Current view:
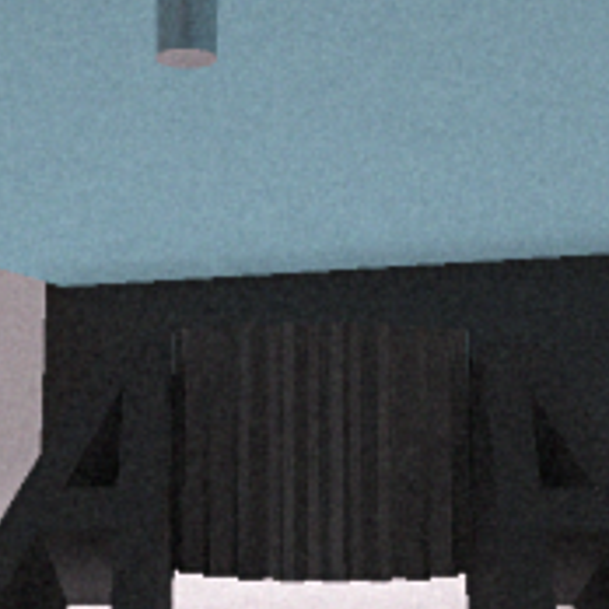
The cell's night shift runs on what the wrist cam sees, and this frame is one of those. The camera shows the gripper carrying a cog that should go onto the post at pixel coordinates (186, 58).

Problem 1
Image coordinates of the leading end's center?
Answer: (320, 335)
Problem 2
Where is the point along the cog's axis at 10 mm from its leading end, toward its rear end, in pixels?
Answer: (320, 456)
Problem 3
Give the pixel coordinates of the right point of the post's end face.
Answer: (217, 58)
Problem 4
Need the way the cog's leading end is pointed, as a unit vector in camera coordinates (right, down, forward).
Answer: [0.00, -0.99, 0.16]
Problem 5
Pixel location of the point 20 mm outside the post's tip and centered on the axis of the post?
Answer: (183, 284)
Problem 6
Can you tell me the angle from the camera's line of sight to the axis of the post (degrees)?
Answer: 72
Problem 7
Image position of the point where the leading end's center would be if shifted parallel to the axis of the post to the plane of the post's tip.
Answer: (317, 57)
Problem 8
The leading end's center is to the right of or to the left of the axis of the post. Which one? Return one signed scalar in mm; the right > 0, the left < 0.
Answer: 12
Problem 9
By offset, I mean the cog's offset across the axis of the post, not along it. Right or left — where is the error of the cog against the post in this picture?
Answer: Right
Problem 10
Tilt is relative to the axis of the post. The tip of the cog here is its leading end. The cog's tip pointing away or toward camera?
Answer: toward
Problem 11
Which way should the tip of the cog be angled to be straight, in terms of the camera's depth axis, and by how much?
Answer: Away from the camera, 2°
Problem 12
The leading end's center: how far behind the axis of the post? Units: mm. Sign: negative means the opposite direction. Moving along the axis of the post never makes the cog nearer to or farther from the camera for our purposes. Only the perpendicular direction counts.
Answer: 0
